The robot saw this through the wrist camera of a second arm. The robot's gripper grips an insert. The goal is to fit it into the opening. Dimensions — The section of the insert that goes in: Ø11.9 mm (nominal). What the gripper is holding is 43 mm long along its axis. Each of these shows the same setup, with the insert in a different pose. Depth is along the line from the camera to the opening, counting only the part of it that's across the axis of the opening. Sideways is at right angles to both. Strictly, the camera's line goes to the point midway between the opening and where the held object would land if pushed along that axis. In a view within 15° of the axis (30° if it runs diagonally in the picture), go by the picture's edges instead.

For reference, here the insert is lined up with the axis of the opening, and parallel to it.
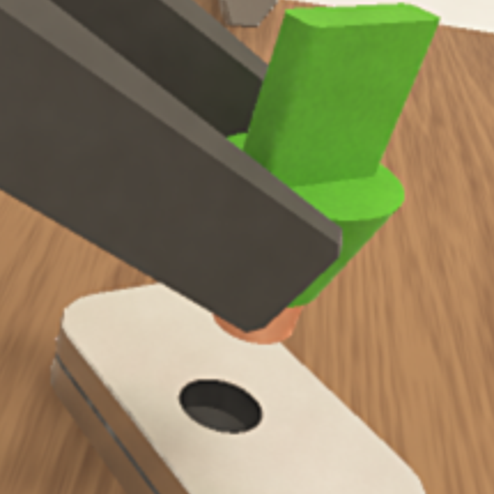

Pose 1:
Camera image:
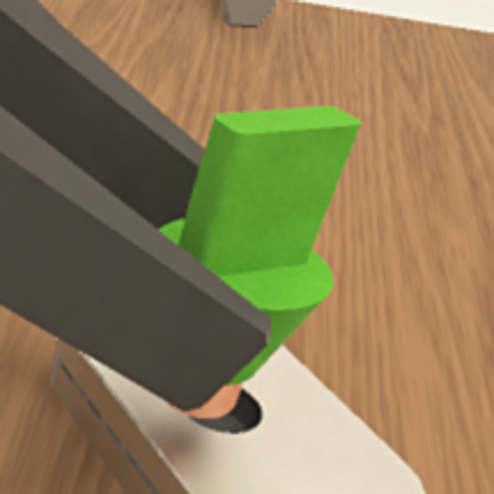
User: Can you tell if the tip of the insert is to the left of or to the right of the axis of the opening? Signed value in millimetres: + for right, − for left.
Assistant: -4.1

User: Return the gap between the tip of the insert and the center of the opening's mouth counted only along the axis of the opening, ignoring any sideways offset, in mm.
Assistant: 4.3 mm

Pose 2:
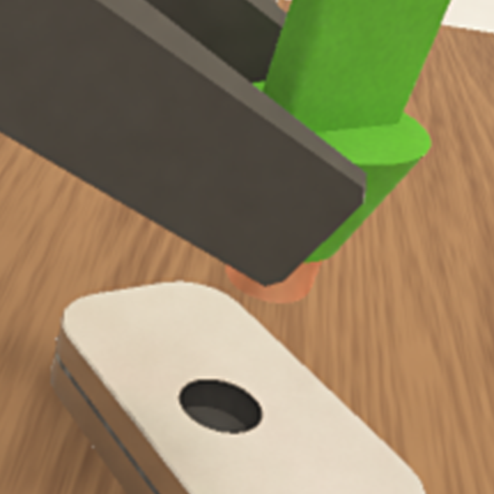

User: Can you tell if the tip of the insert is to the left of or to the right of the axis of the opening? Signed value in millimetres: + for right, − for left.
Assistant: 0.1

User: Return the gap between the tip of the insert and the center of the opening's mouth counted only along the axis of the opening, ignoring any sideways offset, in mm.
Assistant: 23.6 mm

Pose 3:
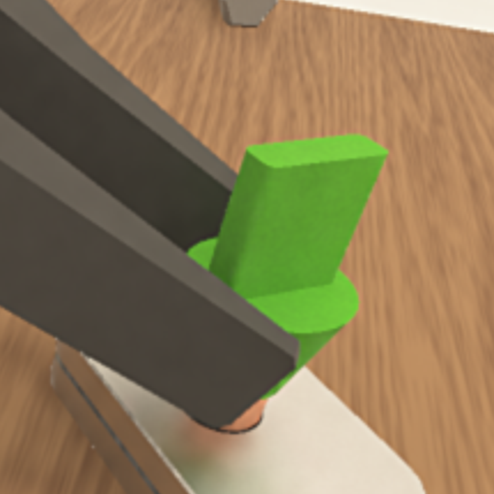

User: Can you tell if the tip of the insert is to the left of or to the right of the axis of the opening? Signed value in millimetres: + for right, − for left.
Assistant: 0.4

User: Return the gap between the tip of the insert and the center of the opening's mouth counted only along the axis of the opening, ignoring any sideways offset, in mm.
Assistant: 0.2 mm
